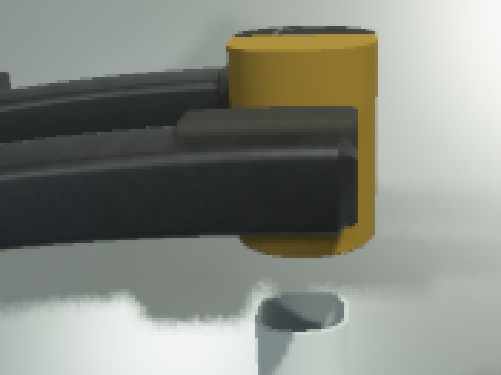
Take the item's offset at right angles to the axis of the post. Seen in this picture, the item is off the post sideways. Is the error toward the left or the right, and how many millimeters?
Toward the right, 0.9 mm
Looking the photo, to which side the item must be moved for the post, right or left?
Left
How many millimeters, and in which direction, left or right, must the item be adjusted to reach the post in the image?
0.9 mm, left
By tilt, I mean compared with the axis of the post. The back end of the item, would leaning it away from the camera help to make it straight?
Yes
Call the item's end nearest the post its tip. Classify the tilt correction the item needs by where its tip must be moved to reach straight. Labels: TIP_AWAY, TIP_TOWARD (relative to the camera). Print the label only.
TIP_TOWARD
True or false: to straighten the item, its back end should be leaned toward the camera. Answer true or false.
false
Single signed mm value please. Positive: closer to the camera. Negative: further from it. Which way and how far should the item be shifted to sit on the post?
2.2
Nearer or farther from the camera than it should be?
farther
